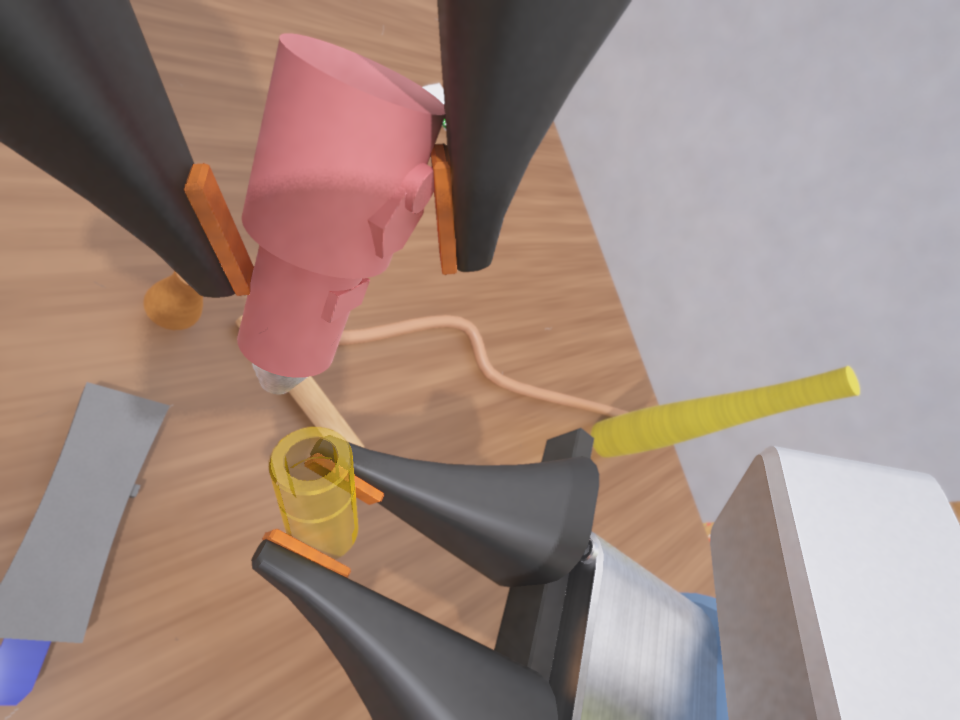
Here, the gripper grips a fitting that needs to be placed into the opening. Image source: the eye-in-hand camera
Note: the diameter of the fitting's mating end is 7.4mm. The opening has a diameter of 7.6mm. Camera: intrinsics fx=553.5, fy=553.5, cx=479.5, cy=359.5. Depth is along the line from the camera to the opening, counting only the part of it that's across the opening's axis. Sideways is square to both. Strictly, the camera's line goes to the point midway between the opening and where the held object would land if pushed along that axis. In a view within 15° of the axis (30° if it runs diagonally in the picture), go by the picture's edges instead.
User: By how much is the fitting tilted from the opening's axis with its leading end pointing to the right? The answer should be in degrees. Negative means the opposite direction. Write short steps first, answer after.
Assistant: Leading end at (275, 384)
30 mm back along its center line: (337, 177)
If it were straight, that would be at (230, 177)
The difference has a component of 107.4 px to the right
At about 10.3 px/mm, that's 107.4 / 10.3 = 10.4 mm
Its tail end leans asin(10.4 / 30) = 20° that way, so its leading end points to the left
Answer: -20
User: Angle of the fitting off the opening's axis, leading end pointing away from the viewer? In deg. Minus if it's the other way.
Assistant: -4
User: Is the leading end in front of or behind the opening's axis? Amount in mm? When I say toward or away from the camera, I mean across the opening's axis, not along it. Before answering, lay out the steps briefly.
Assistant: Leading end at (275, 384), opening at (310, 458)
Gap along the axis ≈ 13.4 mm
Pushed straight in, it lands at (288, 442)
Its miss has a component of 20.0 px away from the viewer
Scale that way ≈ 5.42 px/mm
Offset = 20.0 / 5.42 = 3.7 mm
Answer: Behind, 3.7 mm
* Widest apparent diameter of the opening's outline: 54 px
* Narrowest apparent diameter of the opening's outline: 42 px
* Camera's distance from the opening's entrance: 8.8 cm
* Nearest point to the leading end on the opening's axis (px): (300, 400)
